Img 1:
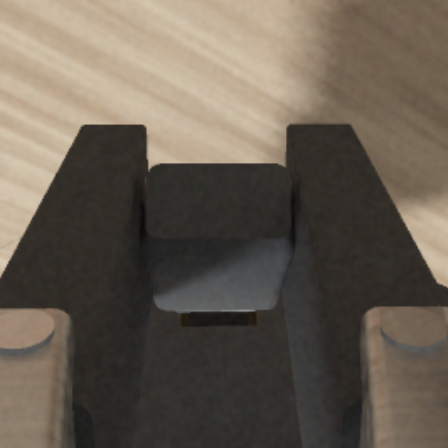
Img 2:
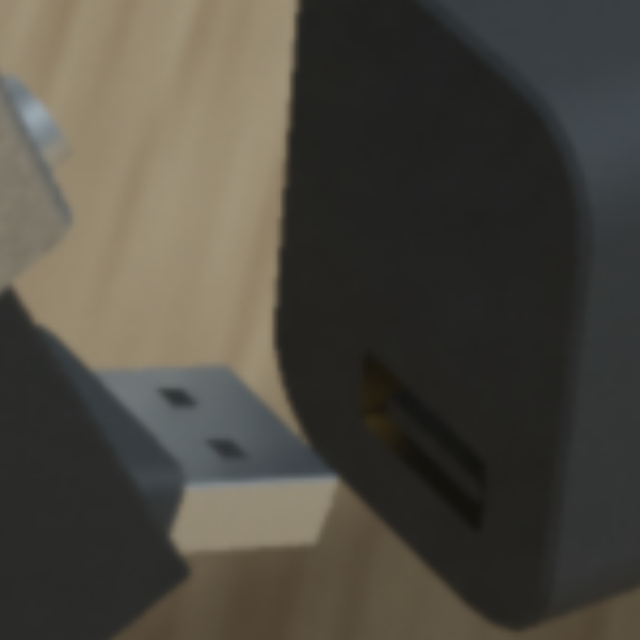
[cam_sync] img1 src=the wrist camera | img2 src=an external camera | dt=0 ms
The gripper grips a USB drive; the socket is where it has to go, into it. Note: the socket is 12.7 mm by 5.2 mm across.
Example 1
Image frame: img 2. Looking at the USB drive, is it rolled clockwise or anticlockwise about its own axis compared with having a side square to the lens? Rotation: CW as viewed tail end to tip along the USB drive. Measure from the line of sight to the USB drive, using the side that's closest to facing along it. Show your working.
Across its tip, its midline runs from [260, 487] to [284, 419]
Square to the camera, that would run from [274, 493] to [270, 412]
So it's rolled about 35° clockwise
So: clockwise
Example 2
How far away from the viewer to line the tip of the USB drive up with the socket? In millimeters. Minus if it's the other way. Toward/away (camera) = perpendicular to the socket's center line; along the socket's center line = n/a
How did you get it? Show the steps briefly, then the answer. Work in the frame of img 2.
Img 2: tip at [272, 453], socket at [422, 440]
Img 1: tip at [215, 296], socket at [218, 311]
Let g be the gap along the axis, d the offset away from img 2's camera, and s the offset downward in img 2
s ≈ -2.1 mm
In img 2 it looks 8.1 mm out along the axis: 0.88 g + 0.48 d = 8.1
In img 1 it looks -0.4 mm across the axis (right is positive): 0.73 d - 0.69 s = -0.4
Solving: g = 10.6 mm, d = -2.5 mm
So: 2.5
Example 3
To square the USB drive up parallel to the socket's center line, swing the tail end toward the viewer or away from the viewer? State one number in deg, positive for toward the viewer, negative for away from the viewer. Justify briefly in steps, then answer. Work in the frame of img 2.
If it were straight, the USB drive would be seen about 63° from end-on
It's seen about 53° from end-on
Its tail end leans 63 - 53 = 10° toward the viewer, so its tip points away from the viewer
So: -10
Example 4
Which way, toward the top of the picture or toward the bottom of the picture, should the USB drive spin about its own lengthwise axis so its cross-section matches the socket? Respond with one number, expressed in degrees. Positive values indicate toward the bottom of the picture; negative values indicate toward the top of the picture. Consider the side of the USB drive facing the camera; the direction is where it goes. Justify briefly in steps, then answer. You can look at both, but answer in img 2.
Across its tip, its midline runs from [260, 487] to [284, 419]
Matched to the socket, that would run from [260, 487] to [284, 419]
So it's rolled about 0°
So: 0
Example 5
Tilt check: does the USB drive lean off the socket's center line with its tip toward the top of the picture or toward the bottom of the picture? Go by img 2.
down
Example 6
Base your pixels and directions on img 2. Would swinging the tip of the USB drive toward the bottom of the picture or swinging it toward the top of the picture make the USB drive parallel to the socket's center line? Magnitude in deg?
up, 12°
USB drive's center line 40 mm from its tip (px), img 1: [217, 215]
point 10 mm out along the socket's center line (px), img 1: [218, 279]
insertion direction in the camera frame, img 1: [-0.01, 0.67, 0.74]
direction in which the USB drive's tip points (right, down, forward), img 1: [-0.02, 0.43, 0.90]
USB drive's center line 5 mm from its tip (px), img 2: [200, 457]
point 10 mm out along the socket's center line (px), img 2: [274, 491]
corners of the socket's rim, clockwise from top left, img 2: [364, 346], [488, 464], [480, 536], [358, 417]
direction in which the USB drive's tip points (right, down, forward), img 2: [0.75, -0.06, 0.65]
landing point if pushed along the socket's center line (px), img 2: [430, 399]
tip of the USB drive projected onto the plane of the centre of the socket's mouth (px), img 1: [215, 330]
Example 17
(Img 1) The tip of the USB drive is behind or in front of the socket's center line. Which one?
in front
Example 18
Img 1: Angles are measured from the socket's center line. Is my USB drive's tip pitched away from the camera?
Yes.
